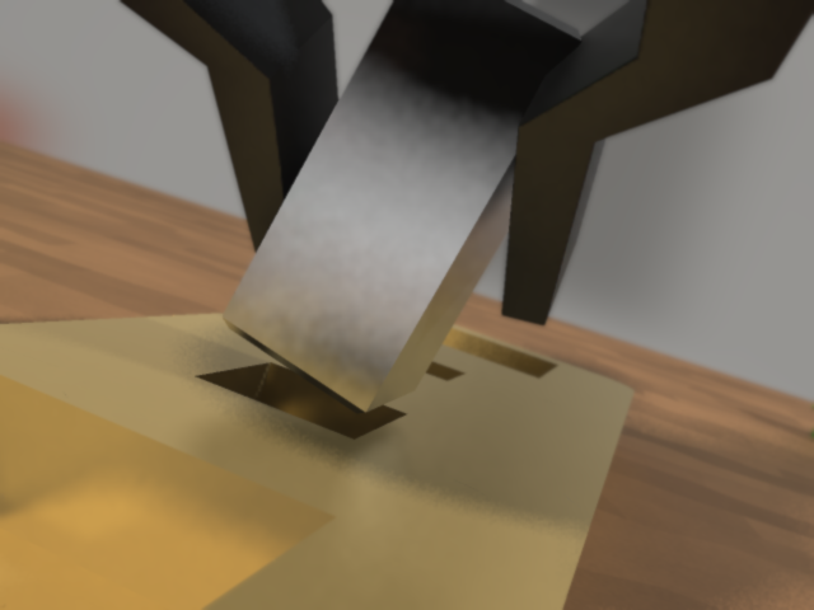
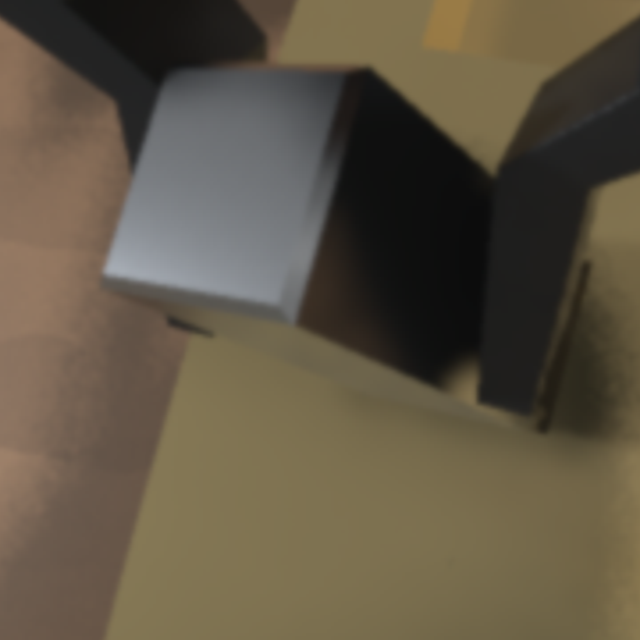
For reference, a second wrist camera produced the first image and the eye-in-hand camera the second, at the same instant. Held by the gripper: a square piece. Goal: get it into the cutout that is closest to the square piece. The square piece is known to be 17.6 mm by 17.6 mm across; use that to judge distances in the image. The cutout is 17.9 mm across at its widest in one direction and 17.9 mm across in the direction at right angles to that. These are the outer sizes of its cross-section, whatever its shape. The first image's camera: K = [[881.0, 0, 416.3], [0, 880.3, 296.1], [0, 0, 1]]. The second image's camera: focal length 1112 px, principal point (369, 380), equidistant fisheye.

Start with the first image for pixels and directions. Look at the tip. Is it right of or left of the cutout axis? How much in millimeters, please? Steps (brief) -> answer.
Tip at (320, 363), cutout at (308, 396)
Gap along the axis ≈ 3.7 mm
Pushed straight in, it lands at (311, 395)
Its miss has a component of 2.6 px right
Scale that way ≈ 9.35 px/mm
Offset = 2.6 / 9.35 = 0.3 mm
=> right, 0.3 mm

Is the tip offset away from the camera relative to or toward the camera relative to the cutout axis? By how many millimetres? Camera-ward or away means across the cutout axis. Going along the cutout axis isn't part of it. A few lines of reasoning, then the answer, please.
The first image: tip at (320, 363), cutout at (308, 396)
The second image: tip at (475, 328), cutout at (485, 327)
Let g be the gap along the axis, d the offset away from the first image's camera, and s the offset to the right in the first image
s ≈ 0.3 mm
In the first image it looks 3.7 mm out along the axis: 0.97 g + 0.23 d = 3.7
In the second image it looks 0.6 mm out along the axis: 0.29 g - 0.75 d + 0.6 s = 0.6
Solving: g = 3.6 mm, d = 0.8 mm
=> away, 0.8 mm

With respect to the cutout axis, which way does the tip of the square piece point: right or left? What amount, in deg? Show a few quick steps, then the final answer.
Tip at (320, 363)
30 mm back along its center line: (460, 116)
If it were straight, that would be at (403, 92)
The difference has a component of 60.5 px right
At about 9.67 px/mm, that's 60.5 / 9.67 = 6.3 mm
Its upper end leans asin(6.3 / 30) = 12° that way, so its tip points left
=> left, 12 degrees

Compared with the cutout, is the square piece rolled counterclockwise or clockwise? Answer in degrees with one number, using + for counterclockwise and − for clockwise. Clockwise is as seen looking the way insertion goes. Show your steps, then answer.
Across its tip, its midline runs from (262, 325) to (381, 403)
Matched to the cutout, that would run from (263, 325) to (380, 403)
So it's rolled about 1° counterclockwise
=> 1

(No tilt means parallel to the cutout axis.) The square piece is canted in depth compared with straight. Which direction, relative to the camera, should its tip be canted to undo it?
Toward the camera

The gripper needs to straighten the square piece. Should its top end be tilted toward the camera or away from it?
away
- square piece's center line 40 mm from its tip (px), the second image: (230, 182)
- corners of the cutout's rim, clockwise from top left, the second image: (426, 226), (592, 262), (547, 434), (379, 391)
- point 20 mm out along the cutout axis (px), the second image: (437, 278)
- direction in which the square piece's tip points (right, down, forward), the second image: [0.49, 0.21, 0.84]
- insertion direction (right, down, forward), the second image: [0.30, 0.16, 0.94]
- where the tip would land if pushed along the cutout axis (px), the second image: (483, 335)
